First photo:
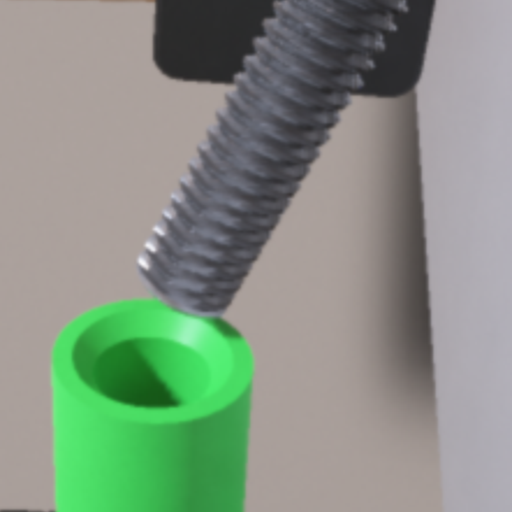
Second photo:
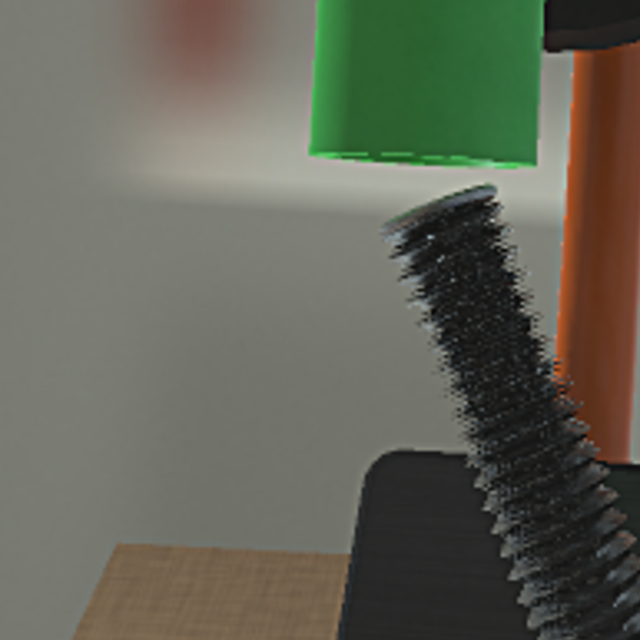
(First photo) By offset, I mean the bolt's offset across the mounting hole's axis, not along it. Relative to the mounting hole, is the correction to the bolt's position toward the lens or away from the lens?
Toward the lens
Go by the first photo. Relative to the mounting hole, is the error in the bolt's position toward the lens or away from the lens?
Away from the lens
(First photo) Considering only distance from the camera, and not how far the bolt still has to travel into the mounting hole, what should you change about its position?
Move it closer to the camera
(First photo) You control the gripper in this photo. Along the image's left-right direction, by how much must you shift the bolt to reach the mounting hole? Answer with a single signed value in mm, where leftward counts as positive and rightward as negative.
+2.5 mm
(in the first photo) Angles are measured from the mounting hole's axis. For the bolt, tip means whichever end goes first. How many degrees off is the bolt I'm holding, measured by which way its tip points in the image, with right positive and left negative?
-24°
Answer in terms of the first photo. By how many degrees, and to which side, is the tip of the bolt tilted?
24° to the left
